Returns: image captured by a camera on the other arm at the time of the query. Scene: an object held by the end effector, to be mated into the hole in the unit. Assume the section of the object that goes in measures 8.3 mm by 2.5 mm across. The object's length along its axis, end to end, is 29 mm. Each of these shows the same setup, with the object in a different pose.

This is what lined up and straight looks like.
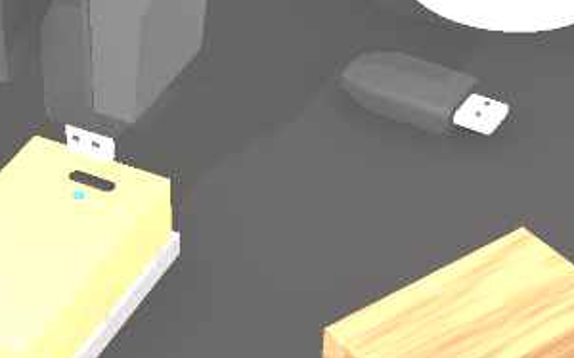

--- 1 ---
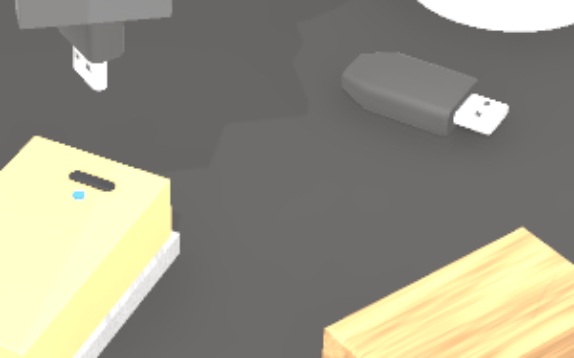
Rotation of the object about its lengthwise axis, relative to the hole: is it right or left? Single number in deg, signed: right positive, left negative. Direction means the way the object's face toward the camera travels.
-32

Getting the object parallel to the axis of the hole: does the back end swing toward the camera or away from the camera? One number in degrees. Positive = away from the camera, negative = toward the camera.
-1

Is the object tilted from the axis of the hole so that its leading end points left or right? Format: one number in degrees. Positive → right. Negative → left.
-1

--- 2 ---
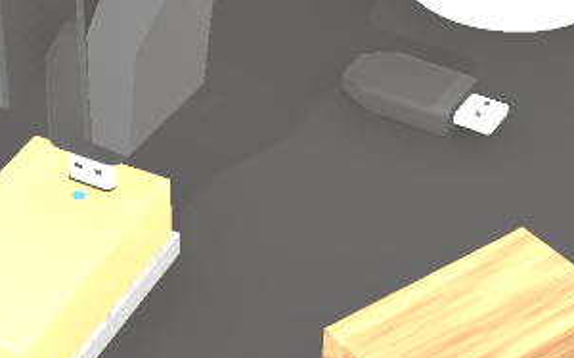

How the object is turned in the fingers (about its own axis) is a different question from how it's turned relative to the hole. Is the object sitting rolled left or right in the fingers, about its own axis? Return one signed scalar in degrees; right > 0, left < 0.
4

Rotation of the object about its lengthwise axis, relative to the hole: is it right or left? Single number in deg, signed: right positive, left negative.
0

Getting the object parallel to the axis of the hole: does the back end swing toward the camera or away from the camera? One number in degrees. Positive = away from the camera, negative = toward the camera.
0

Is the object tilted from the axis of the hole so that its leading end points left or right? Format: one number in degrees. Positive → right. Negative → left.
-1

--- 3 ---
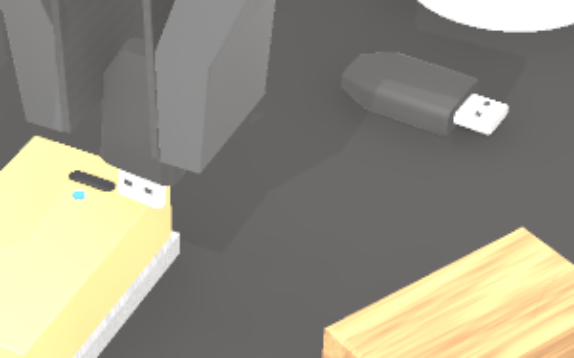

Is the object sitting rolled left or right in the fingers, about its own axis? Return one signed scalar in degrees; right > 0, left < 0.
0

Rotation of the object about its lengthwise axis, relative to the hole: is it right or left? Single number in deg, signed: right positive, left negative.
0

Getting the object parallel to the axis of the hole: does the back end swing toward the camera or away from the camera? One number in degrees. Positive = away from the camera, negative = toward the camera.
1

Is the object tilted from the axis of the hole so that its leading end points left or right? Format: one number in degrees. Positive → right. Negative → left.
-4

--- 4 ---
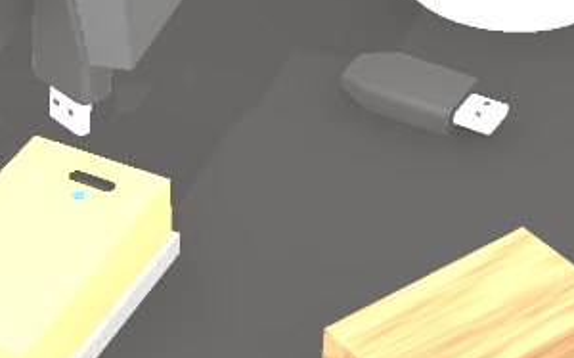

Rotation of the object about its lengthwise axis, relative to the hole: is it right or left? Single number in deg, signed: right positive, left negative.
-21

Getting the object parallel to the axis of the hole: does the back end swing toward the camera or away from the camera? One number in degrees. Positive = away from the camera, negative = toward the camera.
-5

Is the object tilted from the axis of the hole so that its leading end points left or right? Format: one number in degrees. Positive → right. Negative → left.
-5

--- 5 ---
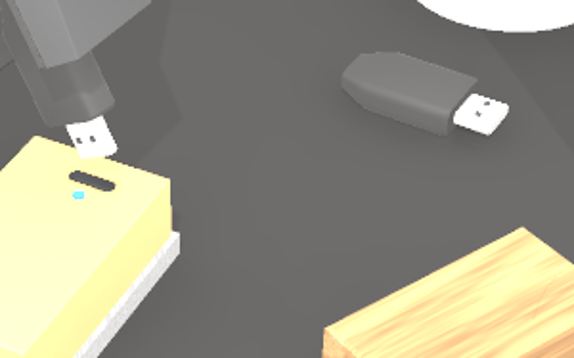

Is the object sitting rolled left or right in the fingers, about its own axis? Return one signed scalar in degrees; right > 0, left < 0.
-12

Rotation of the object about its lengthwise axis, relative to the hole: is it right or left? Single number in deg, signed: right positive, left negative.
-12

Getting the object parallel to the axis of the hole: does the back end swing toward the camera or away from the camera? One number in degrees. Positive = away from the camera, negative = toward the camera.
-23

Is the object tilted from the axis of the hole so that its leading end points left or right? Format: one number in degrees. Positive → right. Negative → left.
22

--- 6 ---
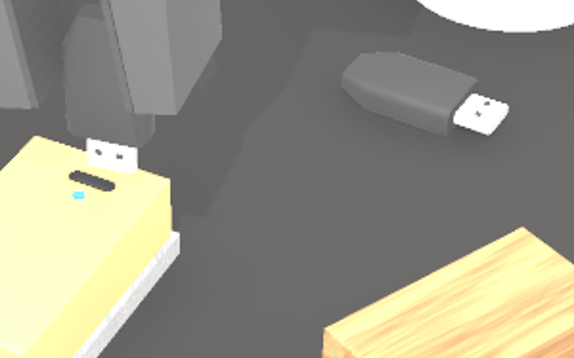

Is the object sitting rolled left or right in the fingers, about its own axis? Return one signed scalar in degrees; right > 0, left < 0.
0

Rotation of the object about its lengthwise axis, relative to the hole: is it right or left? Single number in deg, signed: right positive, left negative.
9

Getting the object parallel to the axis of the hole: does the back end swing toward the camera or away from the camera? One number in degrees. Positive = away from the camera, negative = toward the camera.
0

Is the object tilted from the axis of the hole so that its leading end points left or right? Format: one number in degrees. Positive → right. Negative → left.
0

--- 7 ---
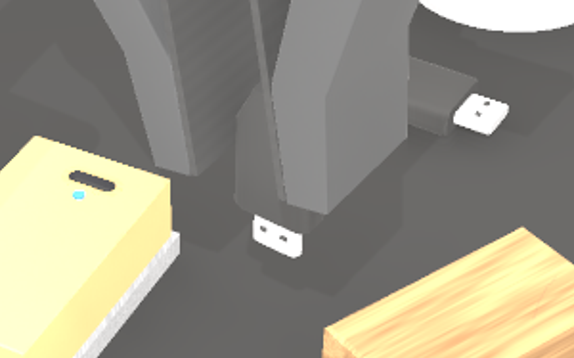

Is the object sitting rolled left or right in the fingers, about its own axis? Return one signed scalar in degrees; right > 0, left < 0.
0

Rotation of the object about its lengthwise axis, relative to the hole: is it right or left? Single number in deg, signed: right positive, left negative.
-8

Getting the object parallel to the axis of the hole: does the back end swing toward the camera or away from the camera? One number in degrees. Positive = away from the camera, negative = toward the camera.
0

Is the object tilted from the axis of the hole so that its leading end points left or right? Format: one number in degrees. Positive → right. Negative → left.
0
